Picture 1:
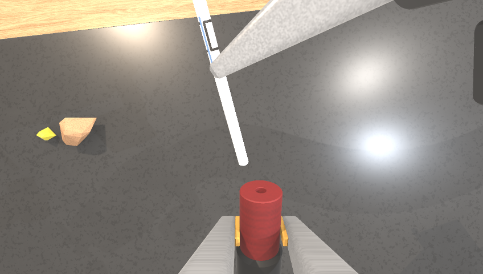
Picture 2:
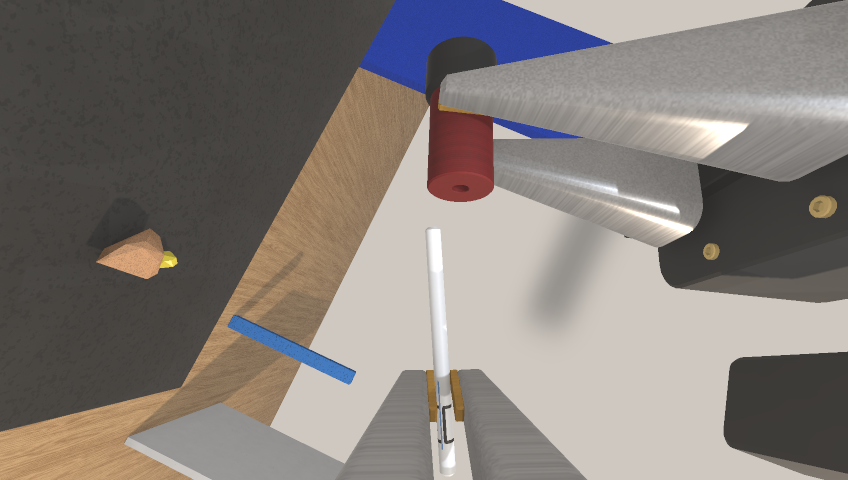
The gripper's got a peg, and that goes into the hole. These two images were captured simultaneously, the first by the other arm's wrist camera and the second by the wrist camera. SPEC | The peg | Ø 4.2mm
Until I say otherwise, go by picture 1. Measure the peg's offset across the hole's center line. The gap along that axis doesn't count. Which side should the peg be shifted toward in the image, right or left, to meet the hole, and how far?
Right, 7.2 mm
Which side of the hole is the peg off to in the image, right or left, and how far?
Left, 7.2 mm
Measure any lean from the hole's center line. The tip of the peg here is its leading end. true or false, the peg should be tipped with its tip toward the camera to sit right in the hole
true
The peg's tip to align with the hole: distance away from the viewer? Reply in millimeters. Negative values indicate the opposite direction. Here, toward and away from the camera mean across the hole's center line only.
-6.1
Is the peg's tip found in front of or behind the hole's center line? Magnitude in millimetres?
6.1 mm behind
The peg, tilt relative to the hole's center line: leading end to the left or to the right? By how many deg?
13° right
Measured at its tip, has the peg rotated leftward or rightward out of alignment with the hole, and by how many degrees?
Rightward, 13°
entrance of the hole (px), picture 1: [260, 190]
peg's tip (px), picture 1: [244, 164]
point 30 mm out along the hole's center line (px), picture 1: [263, 117]
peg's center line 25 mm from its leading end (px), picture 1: [228, 108]
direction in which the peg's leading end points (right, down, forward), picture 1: [0.23, 0.89, 0.40]
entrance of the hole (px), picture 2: [460, 188]
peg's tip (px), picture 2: [432, 227]
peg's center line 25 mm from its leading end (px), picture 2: [438, 321]
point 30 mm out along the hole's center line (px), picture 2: [459, 303]
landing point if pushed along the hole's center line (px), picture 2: [433, 198]
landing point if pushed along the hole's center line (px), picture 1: [244, 182]
